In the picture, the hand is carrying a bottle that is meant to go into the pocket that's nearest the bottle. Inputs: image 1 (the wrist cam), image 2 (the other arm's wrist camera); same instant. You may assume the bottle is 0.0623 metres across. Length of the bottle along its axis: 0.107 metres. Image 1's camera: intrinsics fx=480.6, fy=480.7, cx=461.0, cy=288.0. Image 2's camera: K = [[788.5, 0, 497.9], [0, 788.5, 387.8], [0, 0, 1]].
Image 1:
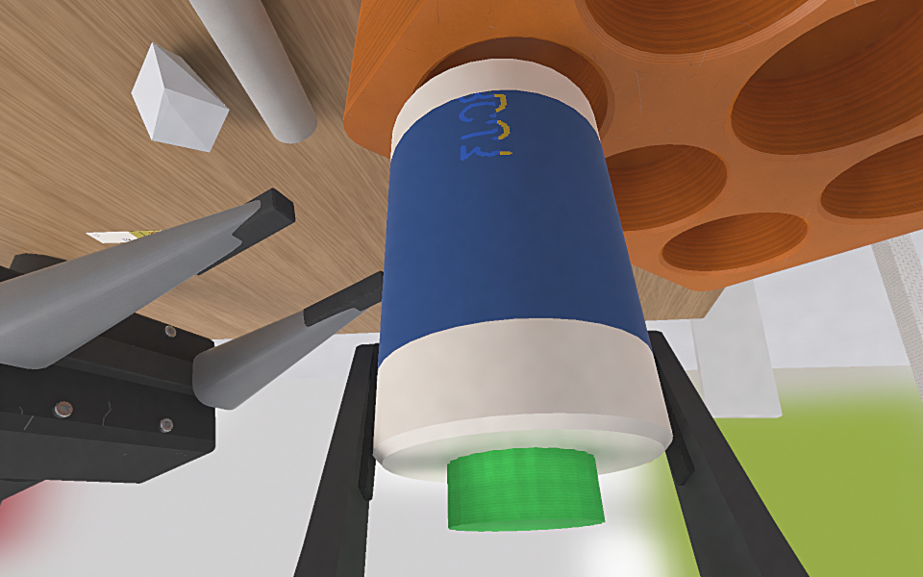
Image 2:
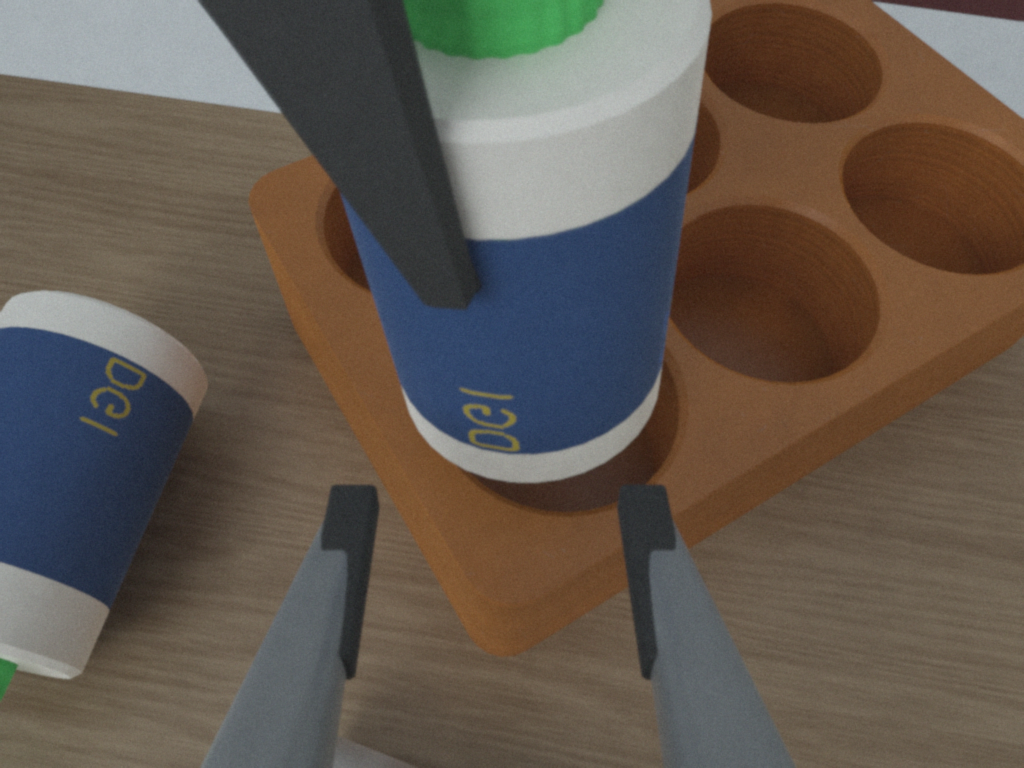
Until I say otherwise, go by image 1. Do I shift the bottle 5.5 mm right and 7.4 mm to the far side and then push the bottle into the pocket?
No. Swing the bottle's back end 4° left and 8° to the far side, pivoting on its leading end. Then make that move, and slide it straight in.

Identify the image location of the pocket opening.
[509, 123]

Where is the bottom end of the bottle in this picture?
[492, 145]

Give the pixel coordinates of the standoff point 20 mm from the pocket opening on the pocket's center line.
[510, 172]

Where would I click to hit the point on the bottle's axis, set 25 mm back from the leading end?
[498, 208]

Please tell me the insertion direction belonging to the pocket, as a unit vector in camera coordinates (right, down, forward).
[0.03, -0.92, 0.38]

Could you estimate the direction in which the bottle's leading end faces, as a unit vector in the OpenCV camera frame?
[-0.03, -0.86, 0.50]

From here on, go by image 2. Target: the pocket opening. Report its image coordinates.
[560, 395]

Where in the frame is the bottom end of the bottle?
[530, 375]

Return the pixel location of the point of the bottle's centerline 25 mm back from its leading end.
[525, 308]

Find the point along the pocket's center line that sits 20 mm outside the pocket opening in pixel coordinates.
[567, 355]

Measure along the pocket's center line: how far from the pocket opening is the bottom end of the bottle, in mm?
15.1 mm

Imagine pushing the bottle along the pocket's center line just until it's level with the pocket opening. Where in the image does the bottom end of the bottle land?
[527, 404]

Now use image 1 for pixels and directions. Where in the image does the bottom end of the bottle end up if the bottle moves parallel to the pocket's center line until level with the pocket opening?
[492, 107]

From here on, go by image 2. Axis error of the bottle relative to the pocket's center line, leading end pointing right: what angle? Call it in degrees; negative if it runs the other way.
7

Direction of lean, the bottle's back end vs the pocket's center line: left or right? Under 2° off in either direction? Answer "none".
left
